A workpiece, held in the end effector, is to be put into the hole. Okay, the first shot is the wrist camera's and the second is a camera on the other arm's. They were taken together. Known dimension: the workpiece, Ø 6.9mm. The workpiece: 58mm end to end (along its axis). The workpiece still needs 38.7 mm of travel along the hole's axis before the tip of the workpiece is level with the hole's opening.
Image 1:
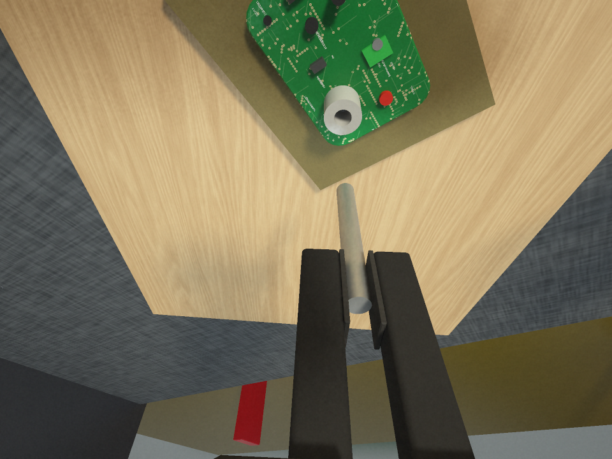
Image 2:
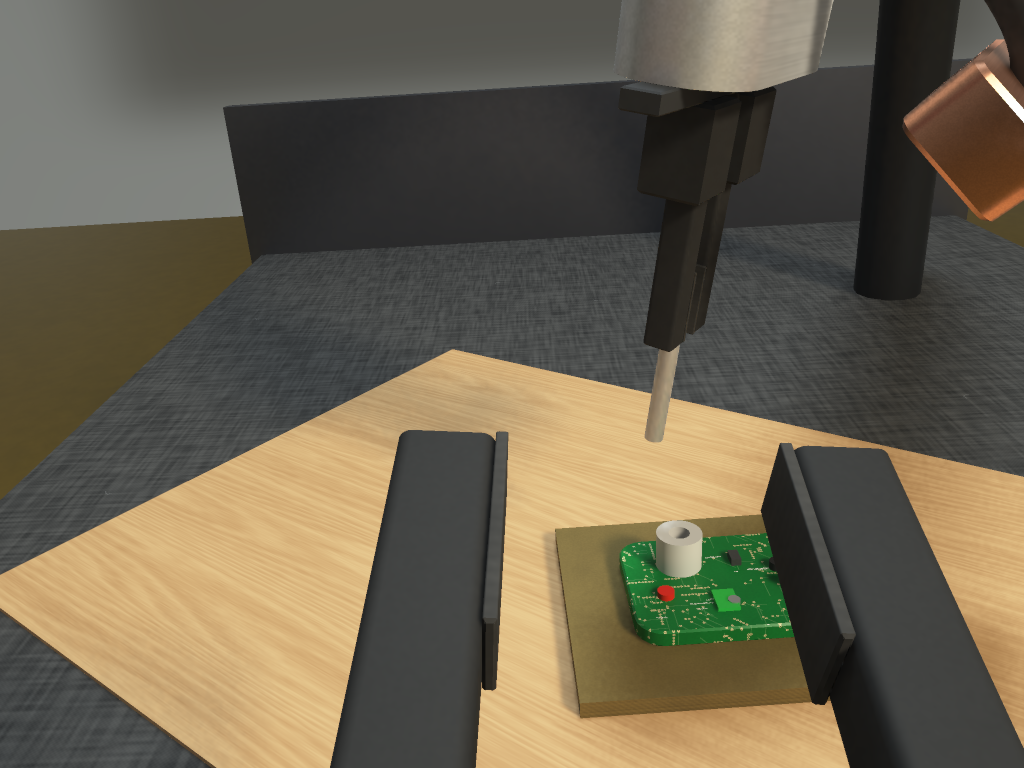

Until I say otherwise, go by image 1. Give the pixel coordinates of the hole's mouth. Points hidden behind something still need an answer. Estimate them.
(342, 117)
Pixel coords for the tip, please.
(345, 190)
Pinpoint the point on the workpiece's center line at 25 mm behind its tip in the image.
(349, 228)
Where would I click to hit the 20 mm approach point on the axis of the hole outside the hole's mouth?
(344, 141)
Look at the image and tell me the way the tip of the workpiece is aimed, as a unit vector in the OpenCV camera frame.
[0.03, -0.61, 0.79]
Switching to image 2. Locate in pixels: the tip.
(653, 437)
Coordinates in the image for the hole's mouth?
(679, 532)
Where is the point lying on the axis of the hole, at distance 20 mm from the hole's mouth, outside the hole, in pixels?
(680, 487)
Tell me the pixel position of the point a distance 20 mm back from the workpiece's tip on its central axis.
(661, 390)
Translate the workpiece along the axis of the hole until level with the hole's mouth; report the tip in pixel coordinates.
(653, 526)
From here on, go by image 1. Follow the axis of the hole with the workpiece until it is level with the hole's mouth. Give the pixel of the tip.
(341, 138)
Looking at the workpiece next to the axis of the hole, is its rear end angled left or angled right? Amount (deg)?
2 degrees right
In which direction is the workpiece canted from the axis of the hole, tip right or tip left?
left
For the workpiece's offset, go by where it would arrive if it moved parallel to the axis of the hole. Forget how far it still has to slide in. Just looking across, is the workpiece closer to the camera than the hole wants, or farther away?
farther away
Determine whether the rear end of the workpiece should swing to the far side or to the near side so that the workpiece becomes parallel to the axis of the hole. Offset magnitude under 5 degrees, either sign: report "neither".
far side
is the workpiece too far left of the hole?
yes
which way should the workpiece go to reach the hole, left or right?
right
